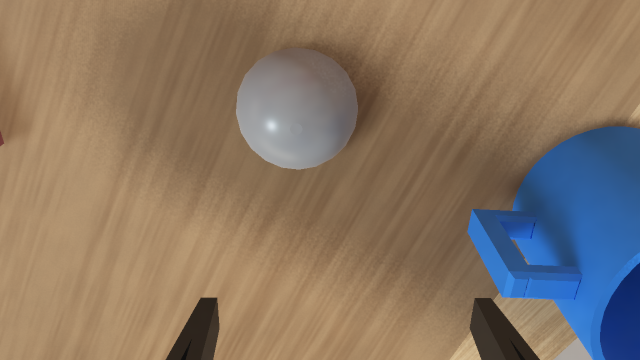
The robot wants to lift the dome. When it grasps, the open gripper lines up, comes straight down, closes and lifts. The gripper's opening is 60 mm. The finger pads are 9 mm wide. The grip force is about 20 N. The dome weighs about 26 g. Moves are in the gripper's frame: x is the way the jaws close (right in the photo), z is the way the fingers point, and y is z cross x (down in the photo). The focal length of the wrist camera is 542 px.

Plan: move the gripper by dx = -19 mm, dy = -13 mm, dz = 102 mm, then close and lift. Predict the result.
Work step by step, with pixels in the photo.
Open fingertips: (206, 119) and (358, 121)
Their height above the table: 32 mm
Way in: clear.
Between the pads: nothing. They close 4 mm short of it.
Answer: The fingers miss it, and close on air.
